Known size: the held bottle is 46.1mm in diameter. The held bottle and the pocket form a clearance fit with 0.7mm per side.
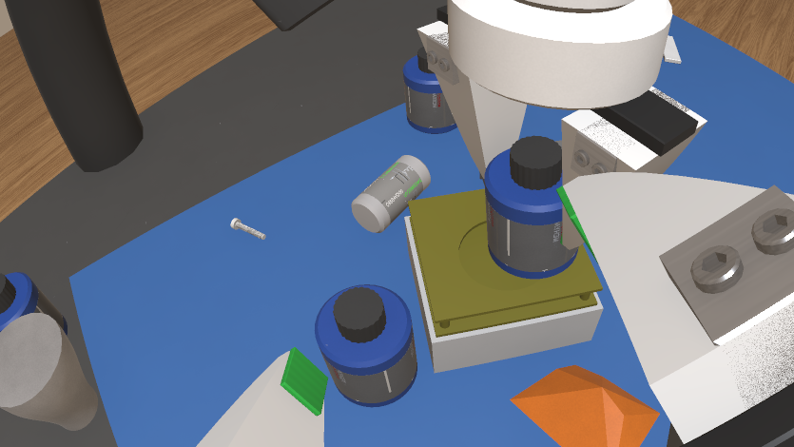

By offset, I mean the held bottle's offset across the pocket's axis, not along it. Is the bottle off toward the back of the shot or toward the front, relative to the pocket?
Toward the back
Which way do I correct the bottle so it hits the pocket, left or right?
left
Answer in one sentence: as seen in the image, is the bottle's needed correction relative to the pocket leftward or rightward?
Its needed correction is leftward.
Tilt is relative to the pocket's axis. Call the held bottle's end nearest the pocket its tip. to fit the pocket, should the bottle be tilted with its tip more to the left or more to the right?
left
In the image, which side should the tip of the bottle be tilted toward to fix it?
Left
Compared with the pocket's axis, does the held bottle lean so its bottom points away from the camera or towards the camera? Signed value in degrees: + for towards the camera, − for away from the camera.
1
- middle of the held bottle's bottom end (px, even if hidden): x=533, y=245
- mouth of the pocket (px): x=505, y=252
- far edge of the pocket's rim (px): x=510, y=218
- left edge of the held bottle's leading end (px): x=492, y=242
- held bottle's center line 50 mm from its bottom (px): x=535, y=170
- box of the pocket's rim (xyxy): [458, 218, 551, 290]
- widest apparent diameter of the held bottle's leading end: 82 px
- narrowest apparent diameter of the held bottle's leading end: 61 px
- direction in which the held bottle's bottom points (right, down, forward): [0.10, 0.66, 0.74]
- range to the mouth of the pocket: 28.0 cm
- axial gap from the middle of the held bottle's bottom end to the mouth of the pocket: 3.1 mm
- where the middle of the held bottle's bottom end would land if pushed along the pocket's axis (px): x=532, y=249
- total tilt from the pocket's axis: 4°
